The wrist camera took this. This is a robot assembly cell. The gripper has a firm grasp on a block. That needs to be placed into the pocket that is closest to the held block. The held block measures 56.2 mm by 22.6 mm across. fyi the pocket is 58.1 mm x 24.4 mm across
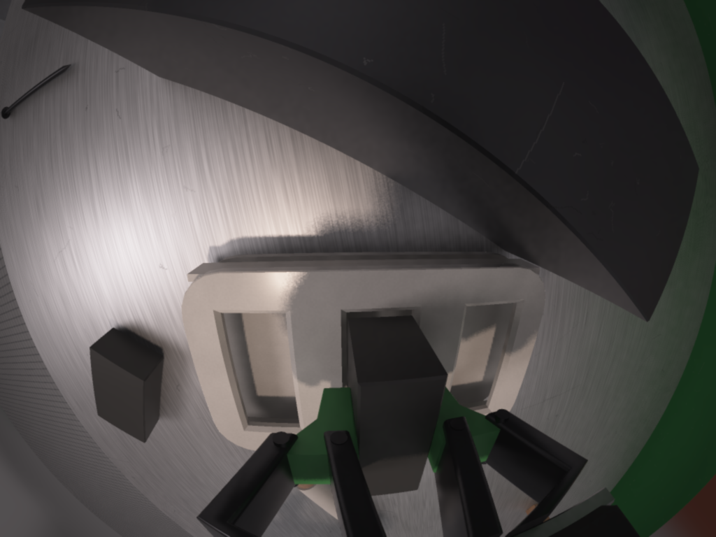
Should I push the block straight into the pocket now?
Yes. It's lined up and straight, so push it straight in.
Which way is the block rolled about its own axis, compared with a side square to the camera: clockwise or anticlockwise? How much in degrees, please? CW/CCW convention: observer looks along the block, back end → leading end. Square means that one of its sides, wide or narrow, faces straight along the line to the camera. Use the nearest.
clockwise, 13.2 degrees
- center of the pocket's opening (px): x=378, y=379
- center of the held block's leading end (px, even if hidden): x=377, y=379
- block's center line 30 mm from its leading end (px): x=391, y=436
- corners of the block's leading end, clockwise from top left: x=349, y=318, x=409, y=316, x=397, y=423, x=350, y=427
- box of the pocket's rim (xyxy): [346, 311, 415, 429]
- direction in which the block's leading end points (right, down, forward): [-0.10, -0.28, 0.95]
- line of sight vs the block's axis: 39.7 degrees
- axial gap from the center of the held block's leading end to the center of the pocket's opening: 0 mm
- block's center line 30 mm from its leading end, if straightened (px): x=391, y=436
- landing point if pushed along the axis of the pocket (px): x=377, y=379
